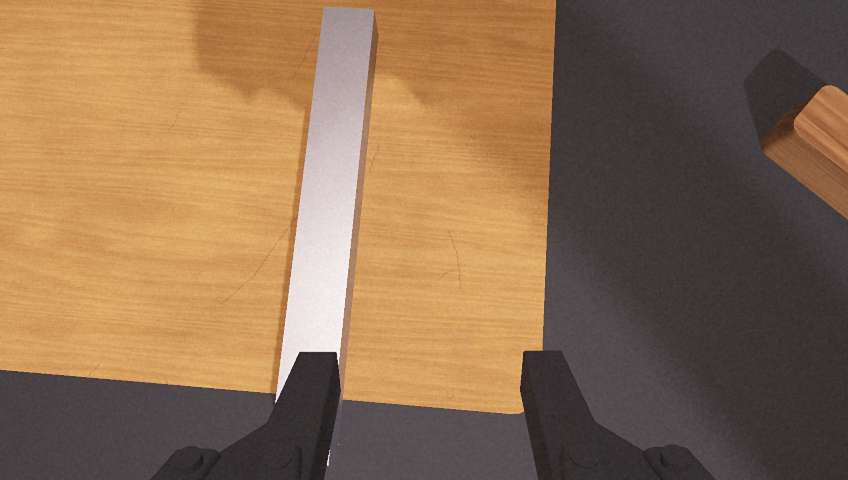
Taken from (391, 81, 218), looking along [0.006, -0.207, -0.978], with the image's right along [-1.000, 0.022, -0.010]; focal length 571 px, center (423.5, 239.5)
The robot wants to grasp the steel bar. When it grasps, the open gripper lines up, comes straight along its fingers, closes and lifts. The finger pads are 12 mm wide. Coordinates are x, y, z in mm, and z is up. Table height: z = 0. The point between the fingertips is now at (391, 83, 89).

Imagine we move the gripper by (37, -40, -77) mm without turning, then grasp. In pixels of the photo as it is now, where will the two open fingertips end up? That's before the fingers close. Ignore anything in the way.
(271, 259) and (380, 259)

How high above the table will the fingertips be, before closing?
12 mm

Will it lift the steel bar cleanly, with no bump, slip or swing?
Yes

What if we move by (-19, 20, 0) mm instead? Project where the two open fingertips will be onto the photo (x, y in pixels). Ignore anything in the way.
(425, 465) and (614, 464)

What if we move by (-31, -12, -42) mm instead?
(466, 326) and (601, 325)

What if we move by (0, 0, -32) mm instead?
(358, 370) and (504, 369)

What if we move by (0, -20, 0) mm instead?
(339, 283) and (516, 282)
